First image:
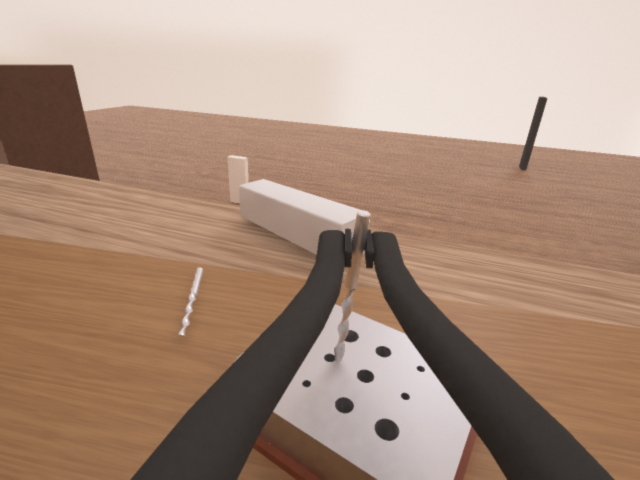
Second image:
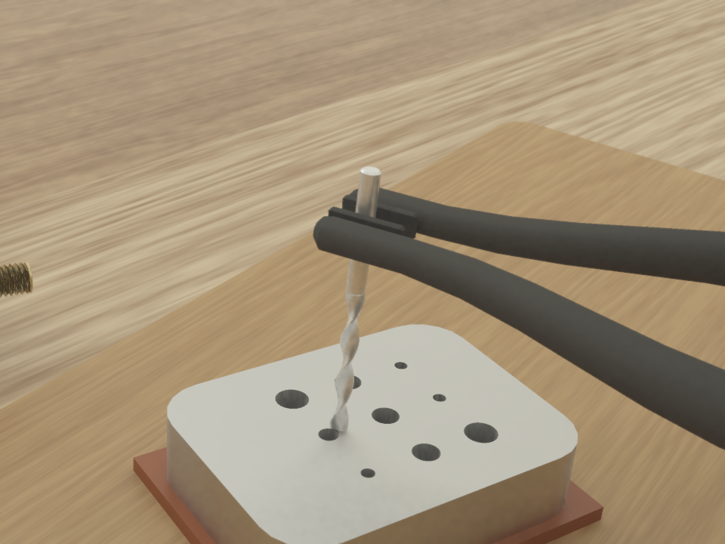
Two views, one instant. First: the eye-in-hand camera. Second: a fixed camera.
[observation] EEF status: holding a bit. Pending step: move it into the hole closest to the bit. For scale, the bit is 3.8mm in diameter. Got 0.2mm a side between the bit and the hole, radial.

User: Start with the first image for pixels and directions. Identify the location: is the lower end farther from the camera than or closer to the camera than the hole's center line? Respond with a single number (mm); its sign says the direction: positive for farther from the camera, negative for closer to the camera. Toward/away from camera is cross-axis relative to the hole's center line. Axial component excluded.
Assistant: -0.8
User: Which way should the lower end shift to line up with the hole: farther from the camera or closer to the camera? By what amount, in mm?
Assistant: Farther, 0.8 mm
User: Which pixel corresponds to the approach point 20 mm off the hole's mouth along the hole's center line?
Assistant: [333, 310]
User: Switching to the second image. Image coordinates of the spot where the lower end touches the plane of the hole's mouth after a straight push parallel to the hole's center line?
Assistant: [338, 429]
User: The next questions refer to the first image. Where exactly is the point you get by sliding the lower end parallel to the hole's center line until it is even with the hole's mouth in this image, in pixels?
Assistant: [337, 360]
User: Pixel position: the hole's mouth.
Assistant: [329, 357]
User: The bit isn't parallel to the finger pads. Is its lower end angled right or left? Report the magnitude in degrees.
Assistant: Left, 6°
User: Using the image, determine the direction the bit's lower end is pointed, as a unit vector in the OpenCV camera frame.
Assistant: [-0.11, 0.89, 0.45]
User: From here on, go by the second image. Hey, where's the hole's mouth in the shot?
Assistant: [328, 434]
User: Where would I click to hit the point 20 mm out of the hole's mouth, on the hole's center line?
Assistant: [335, 348]
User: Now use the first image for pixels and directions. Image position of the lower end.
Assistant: [337, 359]
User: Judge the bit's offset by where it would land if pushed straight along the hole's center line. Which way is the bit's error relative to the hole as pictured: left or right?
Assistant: Right
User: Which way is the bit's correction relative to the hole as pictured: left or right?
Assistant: Left
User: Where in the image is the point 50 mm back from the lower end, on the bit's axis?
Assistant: [361, 228]
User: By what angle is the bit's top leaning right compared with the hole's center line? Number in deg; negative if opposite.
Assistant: +4
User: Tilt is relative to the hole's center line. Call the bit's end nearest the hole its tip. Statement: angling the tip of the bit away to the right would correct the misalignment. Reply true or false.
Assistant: true
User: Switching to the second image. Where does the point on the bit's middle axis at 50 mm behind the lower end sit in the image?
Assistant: [368, 194]
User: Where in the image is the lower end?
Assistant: [338, 428]
